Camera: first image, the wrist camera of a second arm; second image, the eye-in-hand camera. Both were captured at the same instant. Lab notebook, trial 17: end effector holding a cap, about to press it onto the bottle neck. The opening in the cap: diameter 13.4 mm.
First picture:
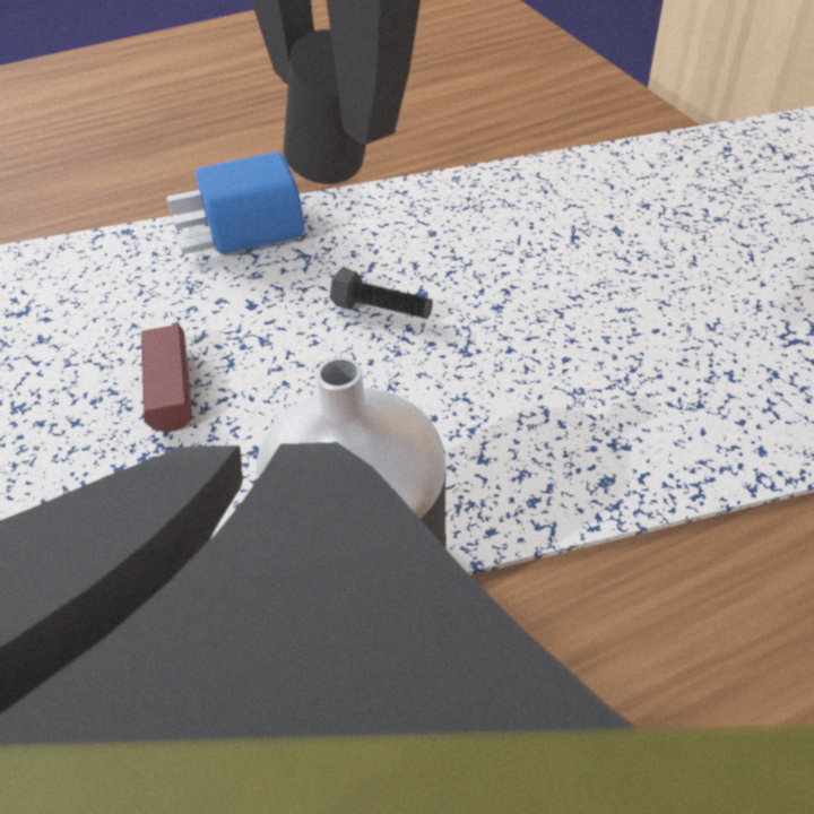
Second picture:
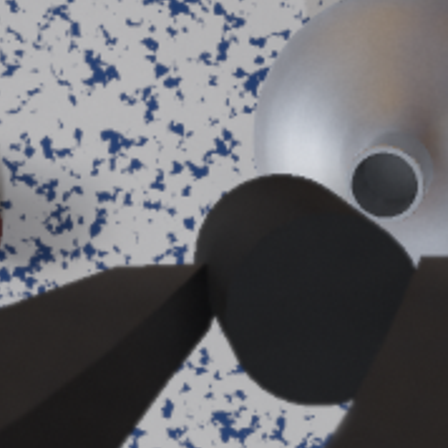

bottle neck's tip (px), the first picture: [338, 372]
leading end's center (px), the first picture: [323, 153]
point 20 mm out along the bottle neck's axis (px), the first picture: [331, 313]
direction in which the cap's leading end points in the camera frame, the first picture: [-0.18, 0.43, 0.88]
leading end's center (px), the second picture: [279, 255]
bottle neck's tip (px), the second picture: [384, 185]
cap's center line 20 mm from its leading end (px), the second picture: [317, 299]
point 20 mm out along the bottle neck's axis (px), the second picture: [365, 214]
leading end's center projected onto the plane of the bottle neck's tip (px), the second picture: [362, 155]
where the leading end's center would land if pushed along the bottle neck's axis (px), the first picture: [348, 358]
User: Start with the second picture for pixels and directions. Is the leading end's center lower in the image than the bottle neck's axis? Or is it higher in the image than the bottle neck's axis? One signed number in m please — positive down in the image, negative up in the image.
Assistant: -0.0044
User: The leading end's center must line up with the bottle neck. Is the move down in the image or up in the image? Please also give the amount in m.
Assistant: down, 0.0044 m
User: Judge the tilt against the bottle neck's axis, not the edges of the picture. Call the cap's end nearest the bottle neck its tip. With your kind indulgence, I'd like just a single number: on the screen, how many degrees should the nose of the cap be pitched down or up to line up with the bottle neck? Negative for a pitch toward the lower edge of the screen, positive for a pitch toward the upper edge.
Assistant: +2°
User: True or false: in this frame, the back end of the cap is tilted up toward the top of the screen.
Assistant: True
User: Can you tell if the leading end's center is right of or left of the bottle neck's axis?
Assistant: left
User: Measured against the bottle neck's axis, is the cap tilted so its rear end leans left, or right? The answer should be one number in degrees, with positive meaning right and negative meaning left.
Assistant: 21
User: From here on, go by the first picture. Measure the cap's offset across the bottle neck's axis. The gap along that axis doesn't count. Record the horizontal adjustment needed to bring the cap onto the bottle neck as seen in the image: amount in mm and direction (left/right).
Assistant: 2.8 mm left
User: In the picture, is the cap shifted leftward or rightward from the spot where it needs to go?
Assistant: It's shifted rightward.
